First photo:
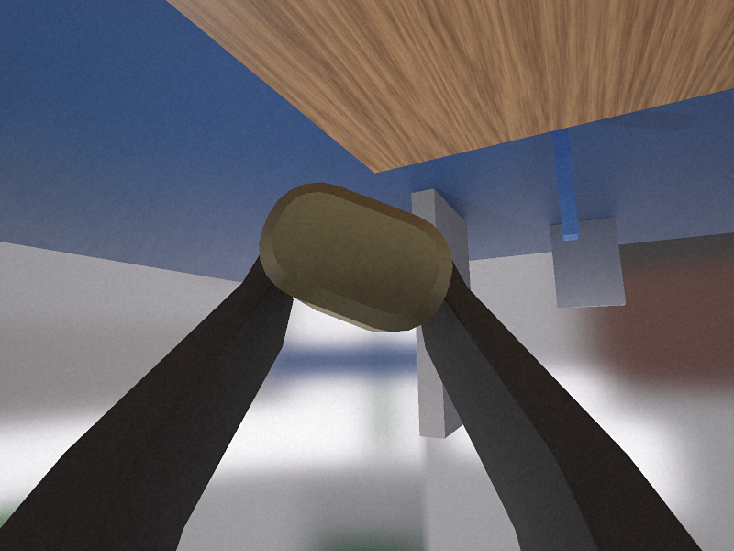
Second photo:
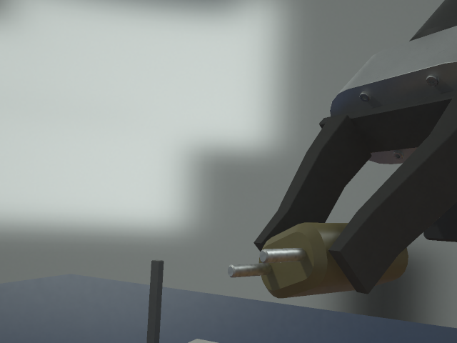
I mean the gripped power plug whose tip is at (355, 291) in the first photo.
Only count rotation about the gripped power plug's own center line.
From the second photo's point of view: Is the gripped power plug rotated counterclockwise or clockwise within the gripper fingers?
counterclockwise

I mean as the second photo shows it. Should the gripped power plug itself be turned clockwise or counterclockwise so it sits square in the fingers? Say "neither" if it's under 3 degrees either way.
clockwise

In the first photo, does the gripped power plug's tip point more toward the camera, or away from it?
away

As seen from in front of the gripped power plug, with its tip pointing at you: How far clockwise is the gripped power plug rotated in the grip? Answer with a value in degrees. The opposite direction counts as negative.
-20.1
